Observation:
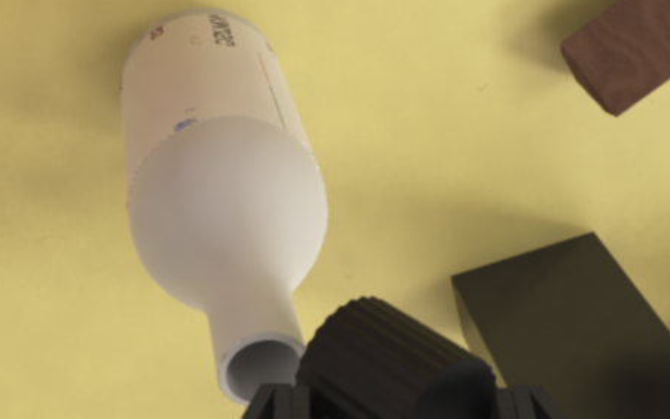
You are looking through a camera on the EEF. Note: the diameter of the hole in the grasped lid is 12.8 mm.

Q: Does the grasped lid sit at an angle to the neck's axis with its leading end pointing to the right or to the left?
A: Left

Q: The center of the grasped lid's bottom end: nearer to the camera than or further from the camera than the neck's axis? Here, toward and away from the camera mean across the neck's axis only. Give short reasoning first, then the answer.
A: Leading end at [347, 363], neck at [263, 371]
Gap along the axis ≈ 7.3 mm
Pushed straight on, it lands at [335, 326]
Its miss has a component of 22.0 px nearer to the camera
Scale that way ≈ 6.07 px/mm
Offset = 22.0 / 6.07 = 3.6 mm
=> Nearer

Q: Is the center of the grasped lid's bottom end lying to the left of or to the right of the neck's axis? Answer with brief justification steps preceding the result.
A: Leading end at [347, 363], neck at [263, 371]
Gap along the axis ≈ 7.3 mm
Pushed straight on, it lands at [335, 326]
Its miss has a component of 81.0 px to the right
Scale that way ≈ 7.61 px/mm
Offset = 81.0 / 7.61 = 10.6 mm
=> Right
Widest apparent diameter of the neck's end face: 94 px
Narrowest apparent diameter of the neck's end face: 74 px
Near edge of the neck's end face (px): [253, 335]
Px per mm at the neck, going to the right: 7.6
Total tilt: 31 degrees
